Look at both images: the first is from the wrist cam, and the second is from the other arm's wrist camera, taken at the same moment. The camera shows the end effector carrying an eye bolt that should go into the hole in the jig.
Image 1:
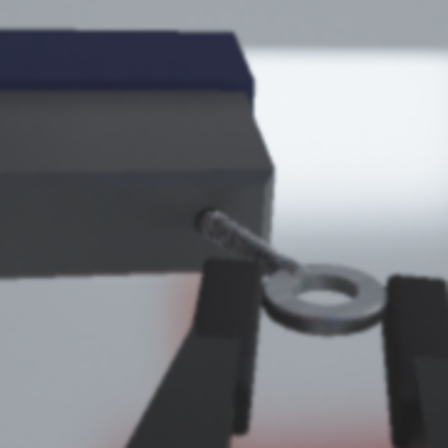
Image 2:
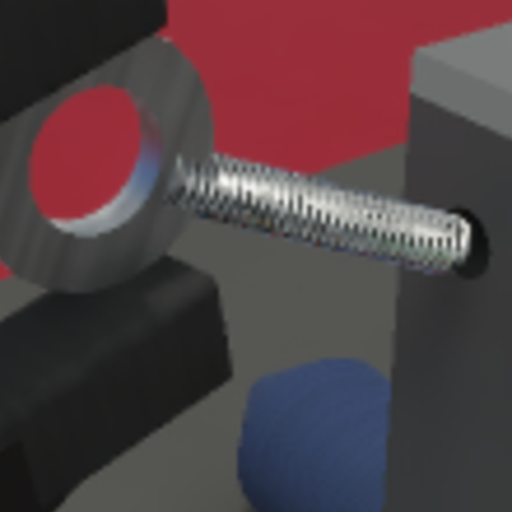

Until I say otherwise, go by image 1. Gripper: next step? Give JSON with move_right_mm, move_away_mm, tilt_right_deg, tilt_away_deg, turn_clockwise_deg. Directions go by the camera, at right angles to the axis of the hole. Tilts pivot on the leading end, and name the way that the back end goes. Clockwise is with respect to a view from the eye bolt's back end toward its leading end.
{"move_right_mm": -0.1, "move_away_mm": 0.3, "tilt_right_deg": -24, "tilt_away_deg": 2, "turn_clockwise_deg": 0}
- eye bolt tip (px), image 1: (210, 222)
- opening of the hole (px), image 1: (209, 221)
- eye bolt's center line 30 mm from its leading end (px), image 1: (329, 301)
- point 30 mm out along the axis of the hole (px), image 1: (236, 340)
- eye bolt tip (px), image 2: (450, 245)
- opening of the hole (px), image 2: (464, 243)
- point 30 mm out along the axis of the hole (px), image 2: (91, 374)
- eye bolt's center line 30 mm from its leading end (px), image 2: (69, 150)
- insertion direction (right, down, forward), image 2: [0.75, -0.37, 0.54]
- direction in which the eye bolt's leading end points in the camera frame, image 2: [0.75, 0.04, 0.66]
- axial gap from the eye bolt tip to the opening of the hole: 1 mm
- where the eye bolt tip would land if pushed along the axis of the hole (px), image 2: (460, 242)
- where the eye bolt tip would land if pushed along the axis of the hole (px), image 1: (209, 220)
